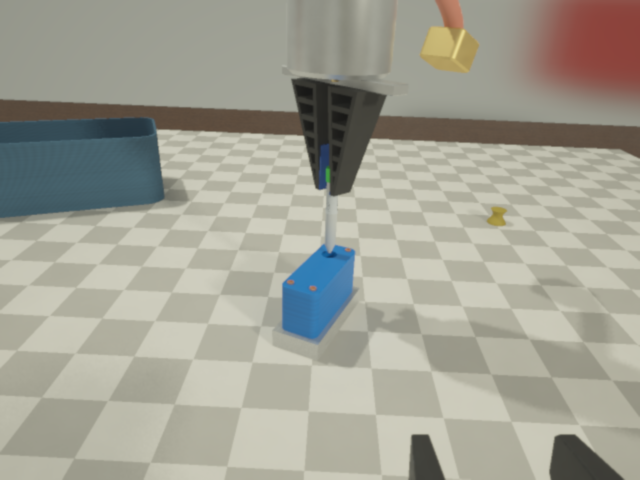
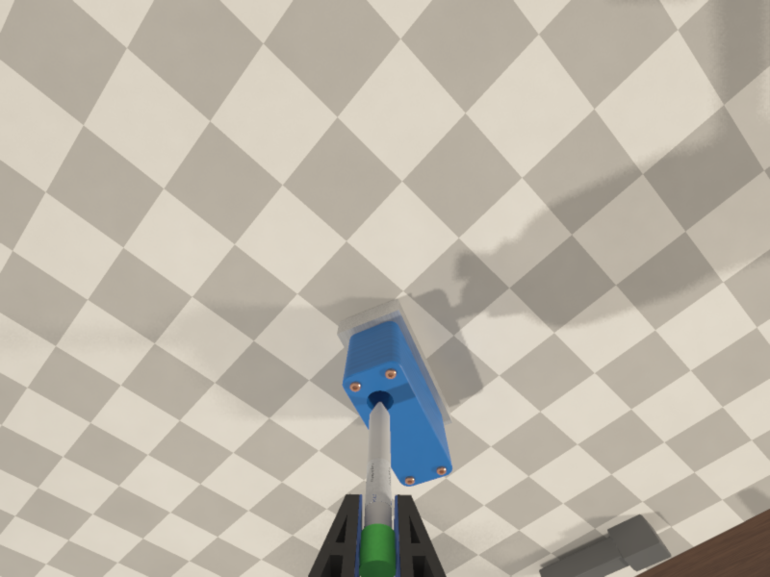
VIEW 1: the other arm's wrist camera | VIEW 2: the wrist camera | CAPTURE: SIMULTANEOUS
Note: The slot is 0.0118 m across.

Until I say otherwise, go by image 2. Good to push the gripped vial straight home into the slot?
Yes. It's lined up and straight, so push it straight in.
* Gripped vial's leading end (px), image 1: [329, 252]
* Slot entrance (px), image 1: [329, 254]
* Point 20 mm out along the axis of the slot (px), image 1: [330, 229]
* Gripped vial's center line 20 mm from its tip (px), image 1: [330, 227]
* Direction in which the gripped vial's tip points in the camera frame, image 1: [-0.03, 0.90, 0.44]
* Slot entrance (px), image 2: [380, 401]
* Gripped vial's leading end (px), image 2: [379, 404]
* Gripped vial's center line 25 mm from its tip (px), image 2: [379, 450]
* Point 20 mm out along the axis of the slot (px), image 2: [379, 436]
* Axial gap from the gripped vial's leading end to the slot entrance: 1.7 mm
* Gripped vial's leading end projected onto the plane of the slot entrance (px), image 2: [379, 401]
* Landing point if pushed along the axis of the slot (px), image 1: [329, 254]
